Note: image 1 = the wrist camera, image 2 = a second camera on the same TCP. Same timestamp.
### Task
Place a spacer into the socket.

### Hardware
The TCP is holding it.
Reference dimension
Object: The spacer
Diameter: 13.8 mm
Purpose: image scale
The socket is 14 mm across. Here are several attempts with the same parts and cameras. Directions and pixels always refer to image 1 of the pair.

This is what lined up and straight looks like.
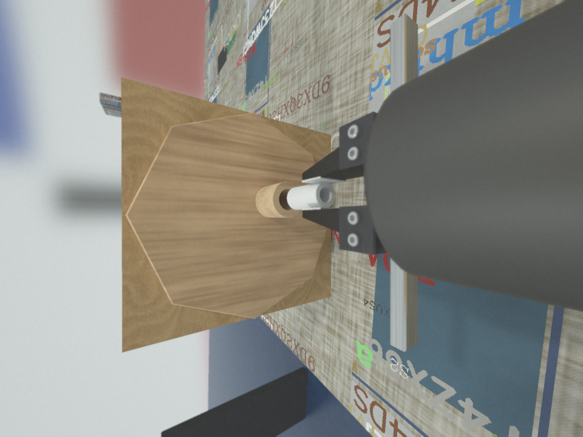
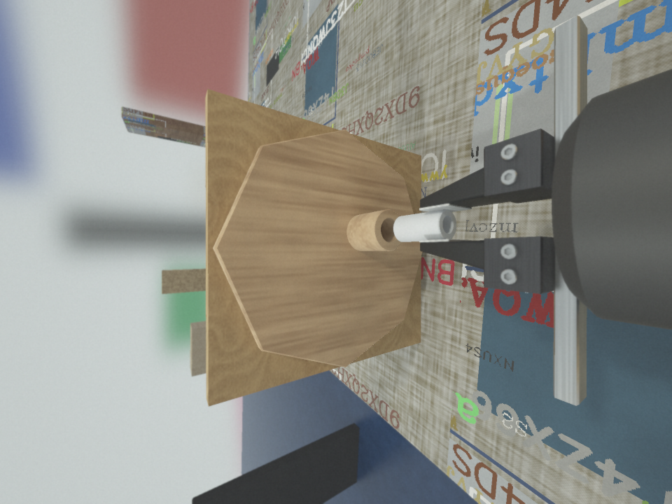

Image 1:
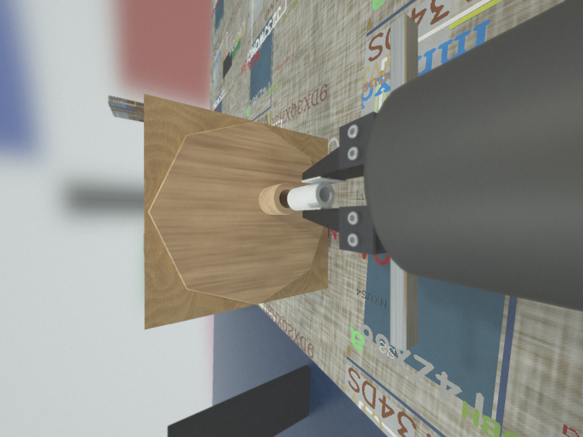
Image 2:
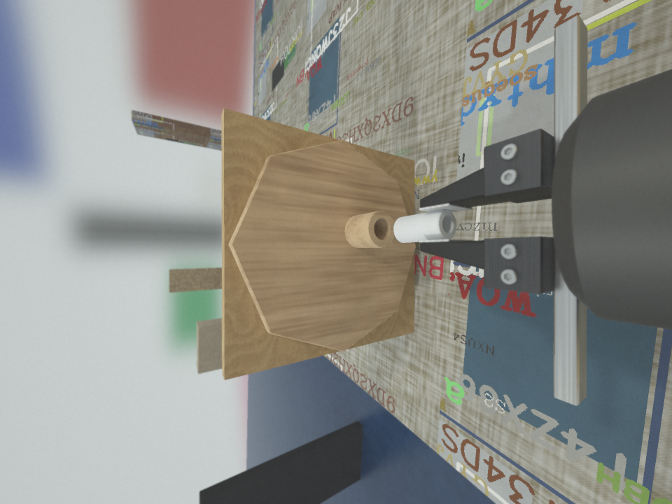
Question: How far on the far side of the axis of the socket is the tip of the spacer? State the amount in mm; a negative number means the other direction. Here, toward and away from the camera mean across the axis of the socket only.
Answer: -9.3

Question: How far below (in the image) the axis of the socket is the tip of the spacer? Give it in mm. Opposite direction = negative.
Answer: +1.3

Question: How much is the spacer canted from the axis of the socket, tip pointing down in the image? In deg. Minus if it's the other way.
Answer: +1

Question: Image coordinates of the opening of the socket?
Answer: (287,198)

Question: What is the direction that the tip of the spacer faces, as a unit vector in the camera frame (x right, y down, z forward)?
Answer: [-0.54, 0.02, 0.84]

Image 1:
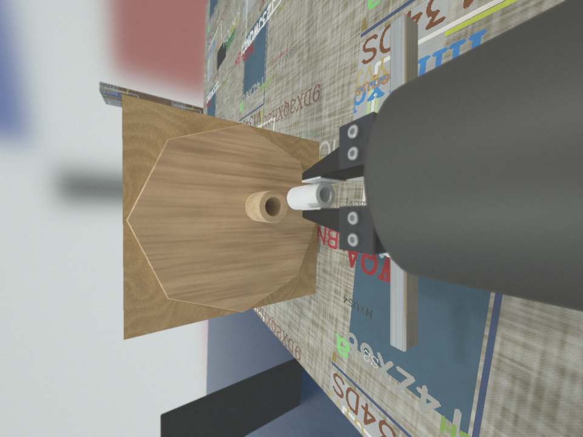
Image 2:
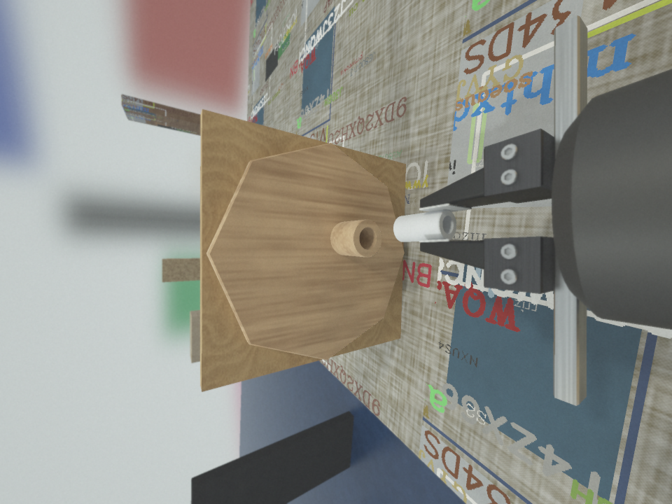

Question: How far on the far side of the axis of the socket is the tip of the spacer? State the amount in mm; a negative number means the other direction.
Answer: +1.2

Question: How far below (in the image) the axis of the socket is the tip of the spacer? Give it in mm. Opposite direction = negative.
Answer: -5.0

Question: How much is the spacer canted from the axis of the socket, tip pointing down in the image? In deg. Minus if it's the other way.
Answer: +2

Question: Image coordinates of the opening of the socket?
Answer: (274,206)

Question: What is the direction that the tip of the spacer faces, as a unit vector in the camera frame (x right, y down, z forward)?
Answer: [-0.55, 0.00, 0.83]

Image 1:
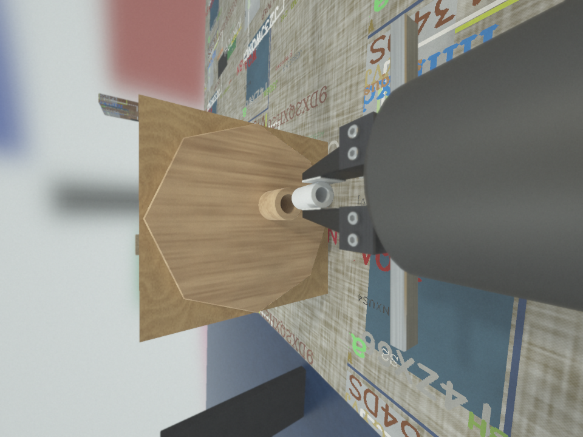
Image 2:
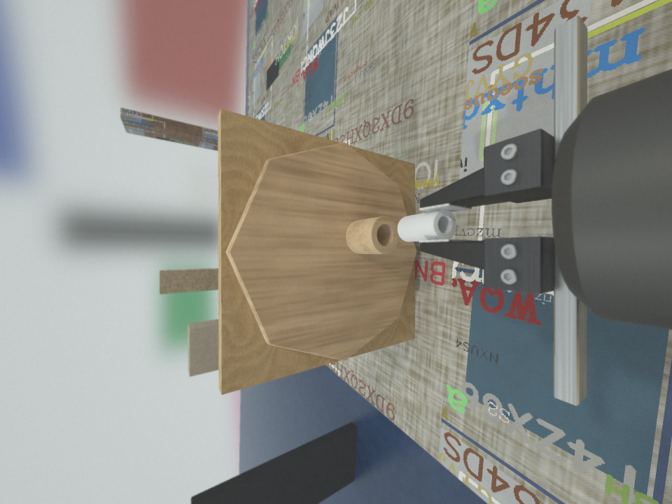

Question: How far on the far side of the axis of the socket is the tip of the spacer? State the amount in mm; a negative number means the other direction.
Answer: -3.9

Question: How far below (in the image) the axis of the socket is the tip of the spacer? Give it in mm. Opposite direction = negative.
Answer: -2.6

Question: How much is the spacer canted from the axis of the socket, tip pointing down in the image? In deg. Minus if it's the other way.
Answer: +1

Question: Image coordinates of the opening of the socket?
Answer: (288,203)

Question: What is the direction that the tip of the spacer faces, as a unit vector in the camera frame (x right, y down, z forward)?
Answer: [-0.36, -0.01, 0.93]
